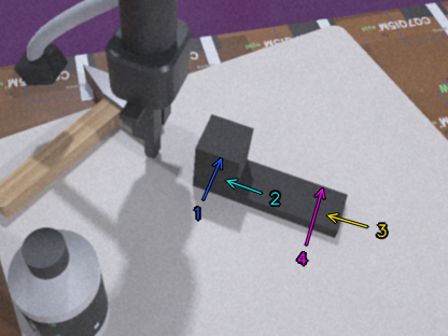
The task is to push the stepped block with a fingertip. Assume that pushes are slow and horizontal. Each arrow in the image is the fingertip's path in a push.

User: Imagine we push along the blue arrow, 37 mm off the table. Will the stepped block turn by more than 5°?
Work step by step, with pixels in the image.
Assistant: The push goes from (203, 199) to (220, 159).
In the image, it goes mostly up.
The center of mass is at (245, 171). Projected to the push's height, it's at (246, 164).
The push's line passes left of the center of mass.
Pushing up, left of the center of mass, turns it clockwise.
Answer: Yes.
